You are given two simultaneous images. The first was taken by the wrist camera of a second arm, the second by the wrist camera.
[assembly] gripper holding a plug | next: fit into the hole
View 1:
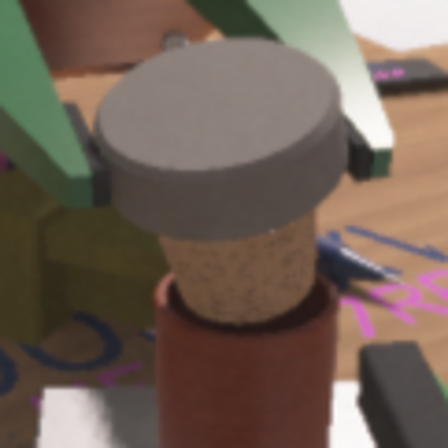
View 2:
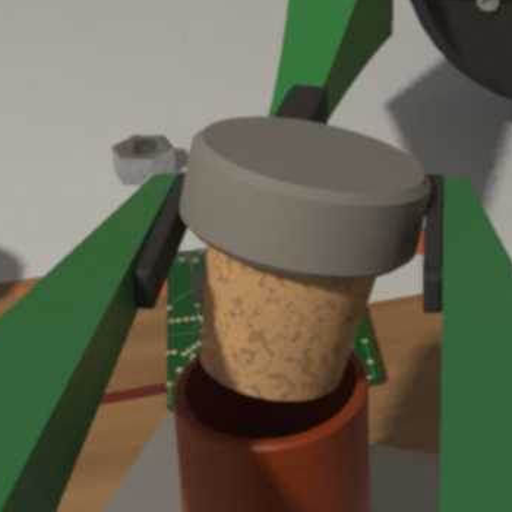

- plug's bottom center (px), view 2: [271, 363]
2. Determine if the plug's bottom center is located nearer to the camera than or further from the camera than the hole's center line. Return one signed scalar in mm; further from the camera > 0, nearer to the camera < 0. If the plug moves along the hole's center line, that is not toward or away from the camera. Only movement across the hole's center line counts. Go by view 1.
0.0
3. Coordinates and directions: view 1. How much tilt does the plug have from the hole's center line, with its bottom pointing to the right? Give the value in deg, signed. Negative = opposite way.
+8
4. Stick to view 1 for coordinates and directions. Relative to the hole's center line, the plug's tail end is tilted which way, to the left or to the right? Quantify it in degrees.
8 deg left
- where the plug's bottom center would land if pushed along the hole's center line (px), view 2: [272, 381]
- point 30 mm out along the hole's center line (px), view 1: [250, 62]
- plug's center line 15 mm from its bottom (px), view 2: [295, 243]
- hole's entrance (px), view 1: [247, 293]
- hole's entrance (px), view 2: [271, 381]
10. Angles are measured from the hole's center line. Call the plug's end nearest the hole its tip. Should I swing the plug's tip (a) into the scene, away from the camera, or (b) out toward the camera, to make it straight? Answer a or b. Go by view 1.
b
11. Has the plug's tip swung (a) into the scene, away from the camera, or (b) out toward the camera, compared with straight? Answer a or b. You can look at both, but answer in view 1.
a
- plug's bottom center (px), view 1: [246, 276]
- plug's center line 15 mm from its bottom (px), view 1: [229, 179]
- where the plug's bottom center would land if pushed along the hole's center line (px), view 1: [246, 293]
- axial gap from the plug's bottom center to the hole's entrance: 2.5 mm
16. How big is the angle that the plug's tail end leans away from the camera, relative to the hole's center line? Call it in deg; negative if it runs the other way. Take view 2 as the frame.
+9
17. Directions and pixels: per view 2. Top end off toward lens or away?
away
